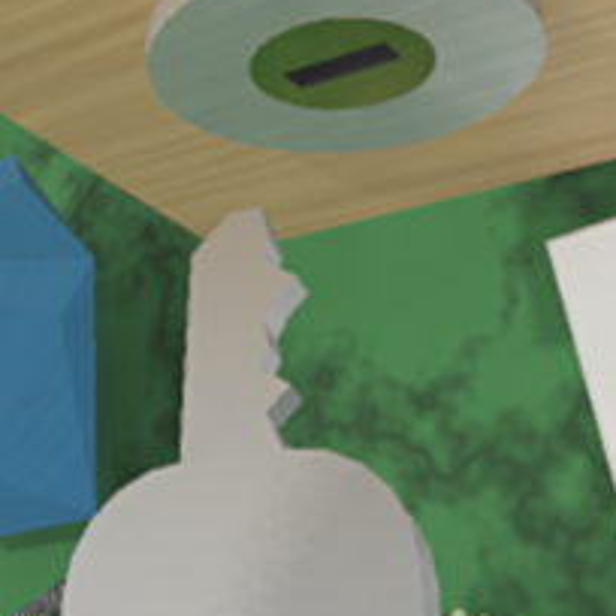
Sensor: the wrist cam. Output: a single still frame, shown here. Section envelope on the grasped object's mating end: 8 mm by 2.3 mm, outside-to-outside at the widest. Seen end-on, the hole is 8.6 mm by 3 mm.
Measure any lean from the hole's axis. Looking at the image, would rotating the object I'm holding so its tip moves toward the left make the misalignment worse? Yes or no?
No
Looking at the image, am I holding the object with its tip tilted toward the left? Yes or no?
No
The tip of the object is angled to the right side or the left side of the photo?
It is angled to the right side.
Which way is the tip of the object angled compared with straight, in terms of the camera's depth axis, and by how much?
Away from the camera, 11°
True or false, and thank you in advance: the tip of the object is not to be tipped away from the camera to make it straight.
True
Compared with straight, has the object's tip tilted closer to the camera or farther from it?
Farther from the camera.
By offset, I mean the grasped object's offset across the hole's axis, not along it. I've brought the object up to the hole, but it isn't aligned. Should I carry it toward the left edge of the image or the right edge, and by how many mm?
The right edge, 7.2 mm
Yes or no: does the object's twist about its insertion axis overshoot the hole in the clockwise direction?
Yes
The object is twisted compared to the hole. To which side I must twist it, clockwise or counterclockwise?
Counterclockwise
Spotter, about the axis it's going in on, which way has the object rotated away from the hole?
Clockwise
